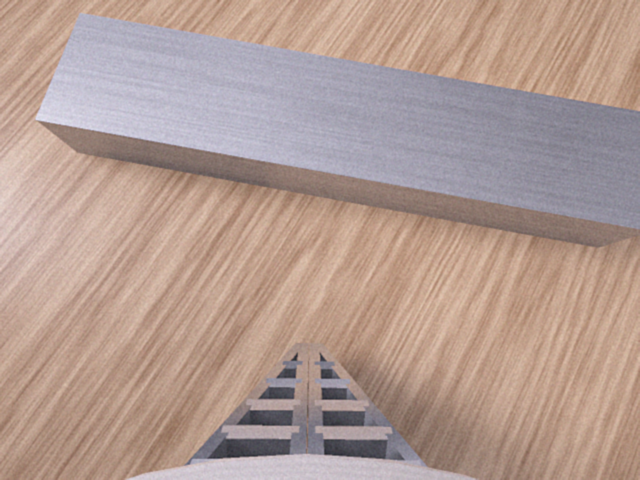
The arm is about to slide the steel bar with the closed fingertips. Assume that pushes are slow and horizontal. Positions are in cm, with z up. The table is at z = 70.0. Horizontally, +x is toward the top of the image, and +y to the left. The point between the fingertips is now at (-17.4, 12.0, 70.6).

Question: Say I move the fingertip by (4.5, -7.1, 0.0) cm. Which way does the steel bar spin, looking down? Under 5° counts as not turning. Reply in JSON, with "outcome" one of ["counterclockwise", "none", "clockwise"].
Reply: {"outcome": "counterclockwise"}
